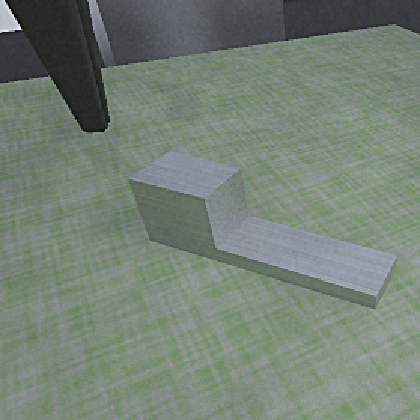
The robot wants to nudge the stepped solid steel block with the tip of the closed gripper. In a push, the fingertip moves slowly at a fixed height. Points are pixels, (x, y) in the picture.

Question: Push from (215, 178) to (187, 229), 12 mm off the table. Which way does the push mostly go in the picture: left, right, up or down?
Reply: down

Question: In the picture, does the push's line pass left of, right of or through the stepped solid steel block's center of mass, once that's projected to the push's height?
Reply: Left of it

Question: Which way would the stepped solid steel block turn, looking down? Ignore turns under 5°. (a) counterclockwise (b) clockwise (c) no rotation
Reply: a
